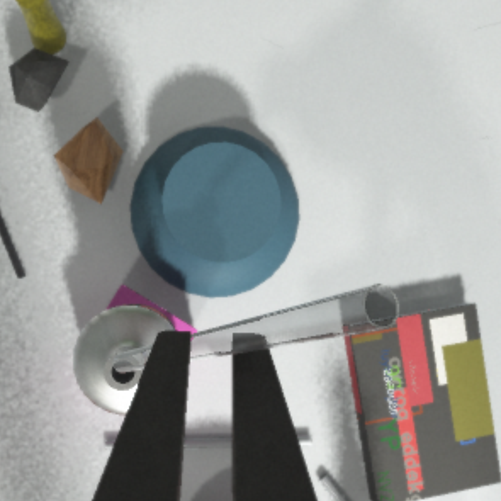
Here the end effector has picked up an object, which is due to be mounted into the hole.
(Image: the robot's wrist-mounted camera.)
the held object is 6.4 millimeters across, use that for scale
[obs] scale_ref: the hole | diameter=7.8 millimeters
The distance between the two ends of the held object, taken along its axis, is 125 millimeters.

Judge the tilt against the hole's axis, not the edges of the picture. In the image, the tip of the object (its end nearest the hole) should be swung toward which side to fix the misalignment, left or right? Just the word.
right
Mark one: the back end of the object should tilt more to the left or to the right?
left
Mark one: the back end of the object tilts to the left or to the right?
right
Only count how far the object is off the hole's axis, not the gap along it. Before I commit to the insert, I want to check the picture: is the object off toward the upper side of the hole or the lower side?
It's off toward the upper side in the picture.
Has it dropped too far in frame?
No
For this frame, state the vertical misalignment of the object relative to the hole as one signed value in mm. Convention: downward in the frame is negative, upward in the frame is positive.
+4 mm
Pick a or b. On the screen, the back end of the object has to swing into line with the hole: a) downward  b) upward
a
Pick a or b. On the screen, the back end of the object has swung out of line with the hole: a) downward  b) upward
b
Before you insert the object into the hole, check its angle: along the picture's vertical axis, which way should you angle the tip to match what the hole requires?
Up
